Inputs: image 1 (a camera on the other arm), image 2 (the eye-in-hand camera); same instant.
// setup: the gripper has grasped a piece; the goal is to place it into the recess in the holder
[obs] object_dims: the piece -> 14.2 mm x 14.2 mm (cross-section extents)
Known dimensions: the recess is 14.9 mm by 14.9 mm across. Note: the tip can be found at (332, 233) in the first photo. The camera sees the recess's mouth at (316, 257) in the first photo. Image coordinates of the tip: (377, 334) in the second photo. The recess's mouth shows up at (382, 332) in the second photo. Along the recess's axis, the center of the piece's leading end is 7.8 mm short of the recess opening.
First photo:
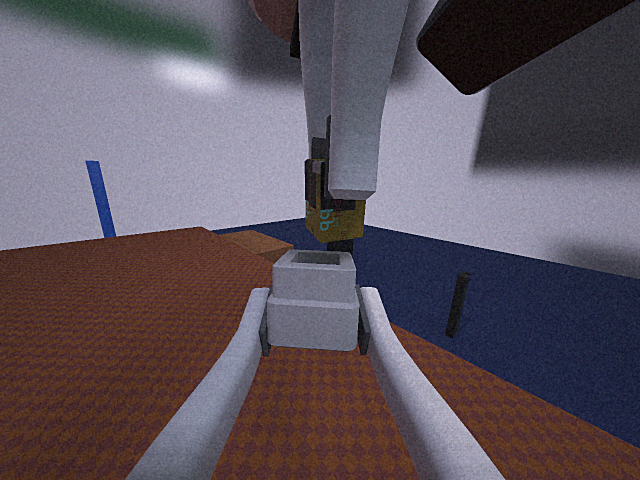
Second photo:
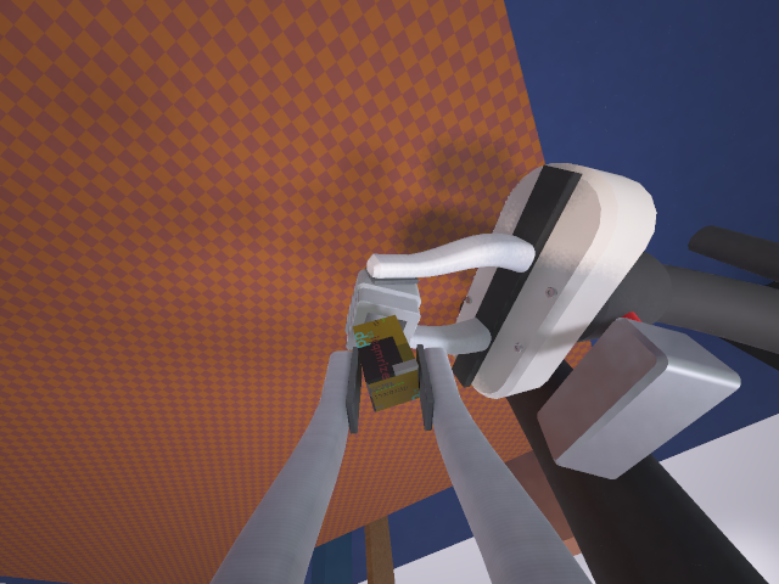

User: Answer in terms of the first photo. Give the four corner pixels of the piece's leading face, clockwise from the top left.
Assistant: (308, 229), (341, 224), (359, 237), (321, 243)
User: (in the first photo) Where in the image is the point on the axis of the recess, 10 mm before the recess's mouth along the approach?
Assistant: (318, 226)
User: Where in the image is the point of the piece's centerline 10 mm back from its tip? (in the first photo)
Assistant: (333, 203)
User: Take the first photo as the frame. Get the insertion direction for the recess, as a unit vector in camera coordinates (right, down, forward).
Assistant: [-0.04, 0.99, 0.15]
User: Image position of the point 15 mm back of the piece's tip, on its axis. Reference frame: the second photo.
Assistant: (388, 369)
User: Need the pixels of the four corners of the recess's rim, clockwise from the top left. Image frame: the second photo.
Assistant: (367, 312), (407, 321), (395, 351), (358, 343)
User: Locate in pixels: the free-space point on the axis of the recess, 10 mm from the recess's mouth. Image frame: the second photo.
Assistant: (382, 351)
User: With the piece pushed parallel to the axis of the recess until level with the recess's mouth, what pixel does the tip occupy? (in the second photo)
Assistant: (377, 321)
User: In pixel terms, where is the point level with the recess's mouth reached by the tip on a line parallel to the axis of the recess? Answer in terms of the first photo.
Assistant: (331, 256)
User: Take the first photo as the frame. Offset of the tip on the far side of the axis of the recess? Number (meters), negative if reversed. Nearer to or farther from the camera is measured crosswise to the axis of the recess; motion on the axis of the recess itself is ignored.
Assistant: 0.0029
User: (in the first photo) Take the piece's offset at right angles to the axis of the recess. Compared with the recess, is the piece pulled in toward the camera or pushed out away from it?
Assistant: Pushed out
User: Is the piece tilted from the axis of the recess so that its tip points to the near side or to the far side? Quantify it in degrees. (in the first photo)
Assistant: 14 degrees to the far side
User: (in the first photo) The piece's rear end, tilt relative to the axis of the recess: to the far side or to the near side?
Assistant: near side
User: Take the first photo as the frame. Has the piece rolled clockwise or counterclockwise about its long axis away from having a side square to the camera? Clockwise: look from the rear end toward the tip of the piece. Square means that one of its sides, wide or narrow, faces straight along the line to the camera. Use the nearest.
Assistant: counterclockwise
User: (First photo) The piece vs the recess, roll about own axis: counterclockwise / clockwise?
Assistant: counterclockwise
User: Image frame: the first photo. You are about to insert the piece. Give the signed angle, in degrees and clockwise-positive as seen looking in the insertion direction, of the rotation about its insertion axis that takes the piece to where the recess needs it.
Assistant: +24°
